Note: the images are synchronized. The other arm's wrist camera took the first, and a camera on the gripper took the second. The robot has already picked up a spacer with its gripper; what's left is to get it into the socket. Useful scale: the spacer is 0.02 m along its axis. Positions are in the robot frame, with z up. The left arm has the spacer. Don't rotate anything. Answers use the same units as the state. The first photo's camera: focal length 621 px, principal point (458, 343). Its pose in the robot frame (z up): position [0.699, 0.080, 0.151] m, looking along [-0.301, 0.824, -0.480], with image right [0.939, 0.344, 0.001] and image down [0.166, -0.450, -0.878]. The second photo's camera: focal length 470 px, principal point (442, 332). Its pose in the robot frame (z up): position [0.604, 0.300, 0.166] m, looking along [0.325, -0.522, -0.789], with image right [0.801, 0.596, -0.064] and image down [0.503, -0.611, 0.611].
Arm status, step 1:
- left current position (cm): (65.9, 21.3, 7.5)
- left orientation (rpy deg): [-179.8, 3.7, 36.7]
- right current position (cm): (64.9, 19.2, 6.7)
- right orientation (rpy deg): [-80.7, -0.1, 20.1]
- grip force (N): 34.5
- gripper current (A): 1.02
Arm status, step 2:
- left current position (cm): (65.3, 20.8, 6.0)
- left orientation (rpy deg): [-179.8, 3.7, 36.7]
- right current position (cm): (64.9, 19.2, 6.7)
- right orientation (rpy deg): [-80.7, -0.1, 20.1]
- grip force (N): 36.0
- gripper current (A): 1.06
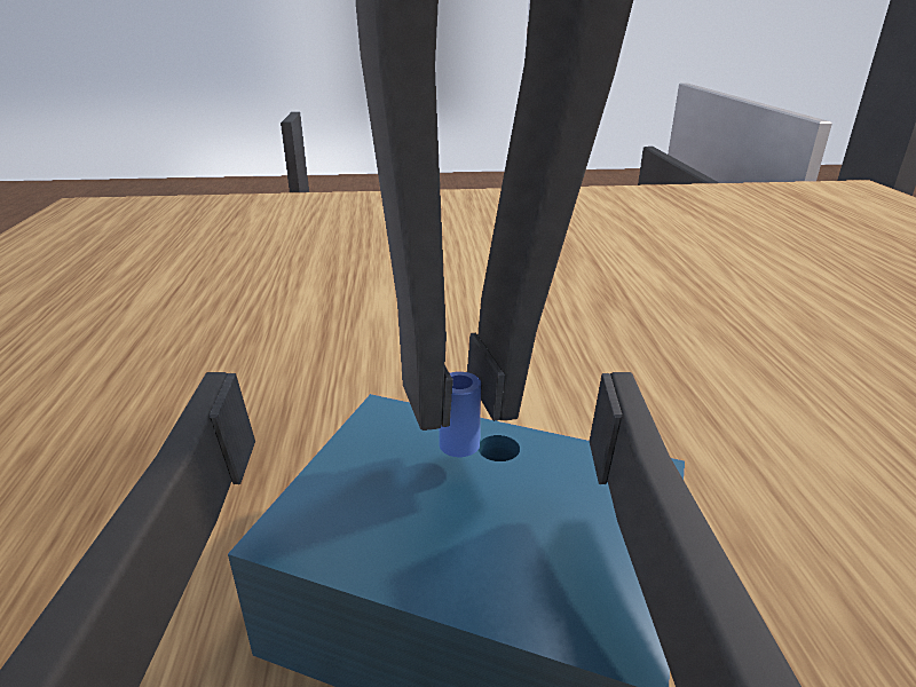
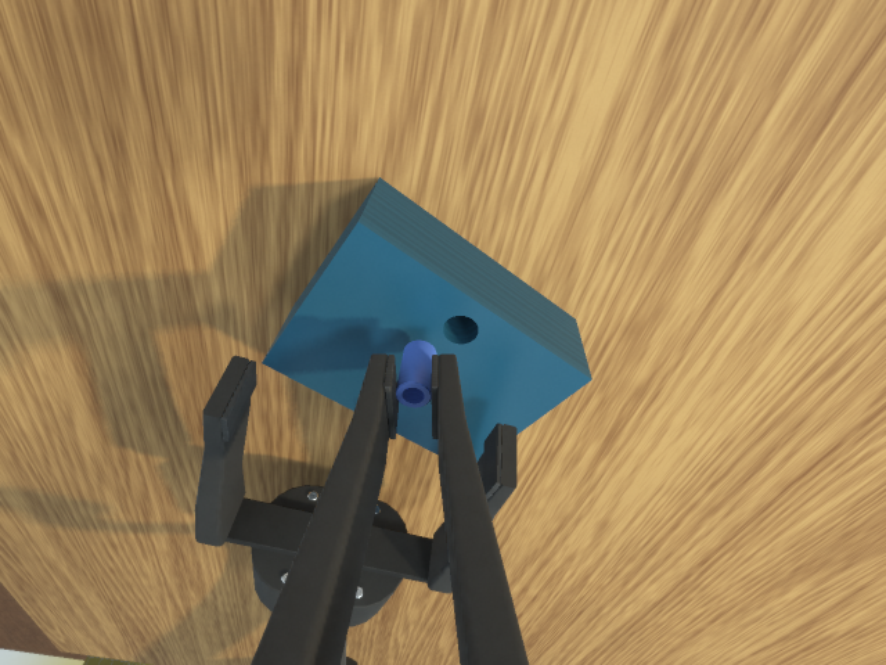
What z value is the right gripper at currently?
6.7 cm
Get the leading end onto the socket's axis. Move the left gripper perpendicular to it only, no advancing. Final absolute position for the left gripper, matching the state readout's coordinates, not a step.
(66.1, 22.0, 6.0)
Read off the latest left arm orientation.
[-179.8, 3.7, 36.7]
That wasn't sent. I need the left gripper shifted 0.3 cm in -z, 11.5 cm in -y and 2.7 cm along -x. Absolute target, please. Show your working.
Now at (65.3, 20.8, 6.0)
Move by (-2.7, -11.5, -0.3)
x: 65.3 - 2.7 = 62.6
y: 20.8 - 11.5 = 9.3
z: 6.0 - 0.3 = 5.7
Answer: (62.6, 9.3, 5.7)
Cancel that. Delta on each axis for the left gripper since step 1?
(-0.6, -0.5, -1.5)
